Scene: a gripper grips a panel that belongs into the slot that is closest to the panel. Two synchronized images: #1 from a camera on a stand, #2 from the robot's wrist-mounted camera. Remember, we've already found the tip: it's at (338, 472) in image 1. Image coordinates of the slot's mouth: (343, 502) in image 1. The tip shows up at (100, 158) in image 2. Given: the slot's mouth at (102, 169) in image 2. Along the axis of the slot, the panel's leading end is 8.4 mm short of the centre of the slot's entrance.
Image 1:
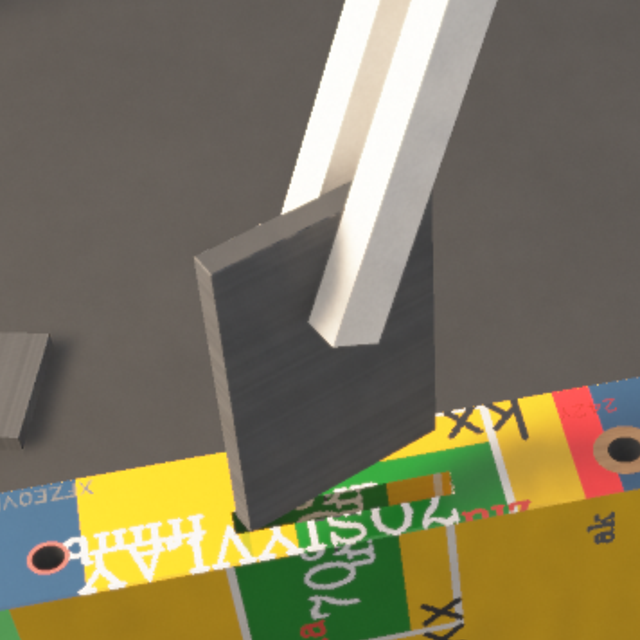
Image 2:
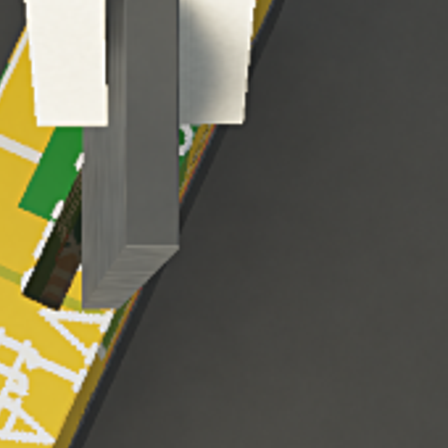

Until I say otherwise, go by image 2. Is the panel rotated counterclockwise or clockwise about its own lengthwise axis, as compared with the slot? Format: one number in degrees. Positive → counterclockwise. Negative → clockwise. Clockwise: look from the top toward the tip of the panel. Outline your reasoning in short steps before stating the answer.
Across its tip, its midline runs from (82, 158) to (118, 159)
Matched to the slot, that would run from (83, 151) to (116, 166)
So it's rolled about 24° counterclockwise
Answer: 24

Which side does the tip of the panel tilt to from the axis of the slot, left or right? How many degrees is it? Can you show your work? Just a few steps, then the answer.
Tip at (100, 158)
50 mm back along its center line: (135, 65)
If it were straight, that would be at (86, 66)
The difference has a component of 48.7 px right
At about 10.02 px/mm, that's 48.7 / 10.02 = 4.9 mm
Its top leans asin(4.9 / 50) = 6° that way, so its tip points left
Answer: 6 degrees left
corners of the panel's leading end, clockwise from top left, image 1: (236, 516), (421, 414), (436, 430), (251, 533)
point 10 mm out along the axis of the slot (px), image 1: (337, 466)
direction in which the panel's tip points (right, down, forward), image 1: [-0.06, 0.56, 0.83]
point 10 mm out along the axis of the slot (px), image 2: (100, 156)
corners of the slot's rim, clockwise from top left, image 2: (144, 30), (181, 47), (58, 312), (20, 295)
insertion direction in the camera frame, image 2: [0.01, 0.15, 0.99]
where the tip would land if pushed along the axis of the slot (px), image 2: (101, 169)
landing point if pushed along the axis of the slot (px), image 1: (343, 502)

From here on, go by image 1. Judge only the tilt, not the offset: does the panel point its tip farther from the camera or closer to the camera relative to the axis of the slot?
farther
